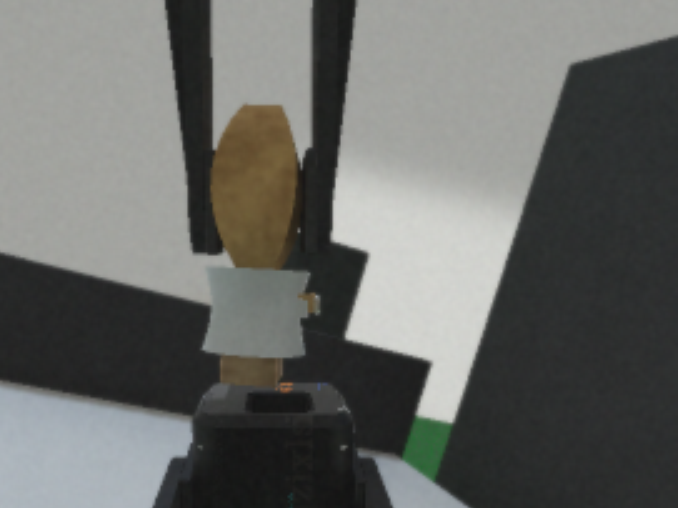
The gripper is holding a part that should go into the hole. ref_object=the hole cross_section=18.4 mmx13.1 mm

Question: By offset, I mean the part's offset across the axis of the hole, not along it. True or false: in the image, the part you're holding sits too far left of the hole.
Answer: True

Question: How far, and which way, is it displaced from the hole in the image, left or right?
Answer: 5.8 mm left

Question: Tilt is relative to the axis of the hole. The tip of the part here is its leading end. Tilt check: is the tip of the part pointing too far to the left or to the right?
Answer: left

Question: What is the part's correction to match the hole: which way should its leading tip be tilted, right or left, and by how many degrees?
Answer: Right, 3 degrees

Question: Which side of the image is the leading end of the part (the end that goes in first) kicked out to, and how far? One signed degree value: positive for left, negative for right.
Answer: 3°
